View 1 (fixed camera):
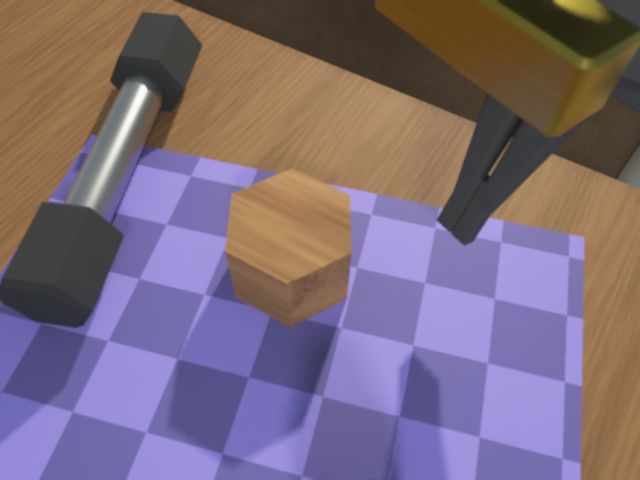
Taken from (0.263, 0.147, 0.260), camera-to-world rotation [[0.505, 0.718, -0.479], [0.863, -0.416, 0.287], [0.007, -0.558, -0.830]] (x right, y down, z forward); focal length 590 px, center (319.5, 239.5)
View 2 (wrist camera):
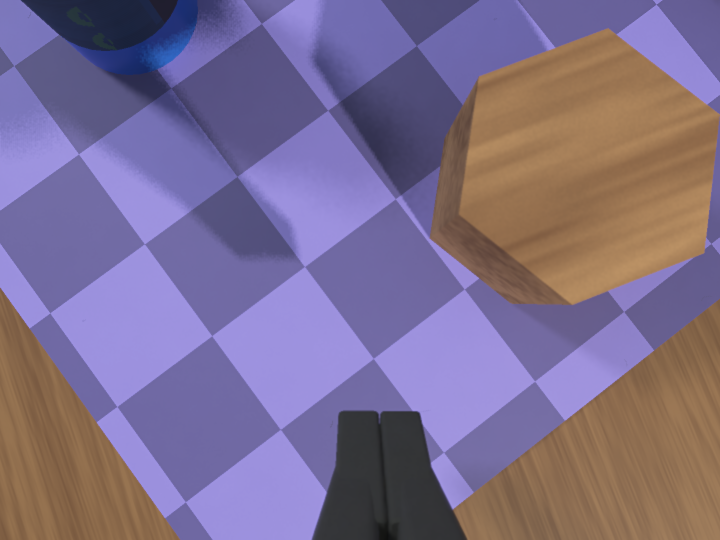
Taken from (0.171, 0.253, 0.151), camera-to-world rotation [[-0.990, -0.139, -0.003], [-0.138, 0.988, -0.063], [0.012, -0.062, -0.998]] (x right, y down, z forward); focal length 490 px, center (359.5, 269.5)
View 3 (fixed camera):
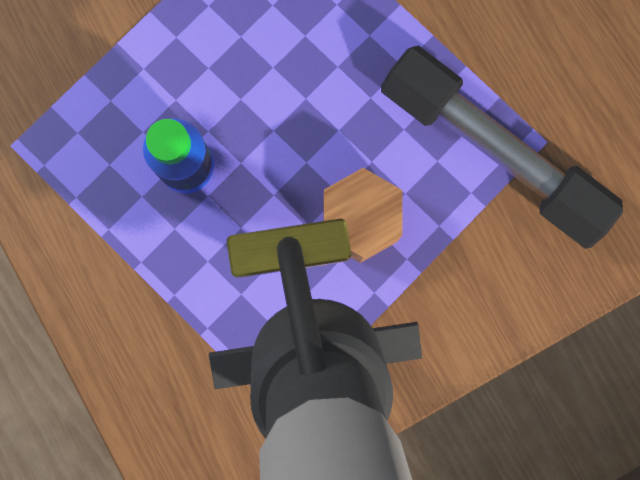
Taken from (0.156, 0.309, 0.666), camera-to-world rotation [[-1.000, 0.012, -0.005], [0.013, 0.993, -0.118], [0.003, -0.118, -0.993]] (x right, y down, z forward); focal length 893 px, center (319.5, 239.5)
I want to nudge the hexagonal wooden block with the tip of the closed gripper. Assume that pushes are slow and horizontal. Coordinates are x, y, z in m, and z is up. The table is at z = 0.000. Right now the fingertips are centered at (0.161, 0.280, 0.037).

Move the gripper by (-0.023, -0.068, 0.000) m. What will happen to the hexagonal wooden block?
It slides, and turns clockwise by about 25° (seen from above).

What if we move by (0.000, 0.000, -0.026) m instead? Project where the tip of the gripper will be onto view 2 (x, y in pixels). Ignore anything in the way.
(375, 401)

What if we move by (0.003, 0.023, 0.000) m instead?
(351, 528)

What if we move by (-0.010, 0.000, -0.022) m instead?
(411, 409)

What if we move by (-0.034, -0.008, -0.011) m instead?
(515, 402)
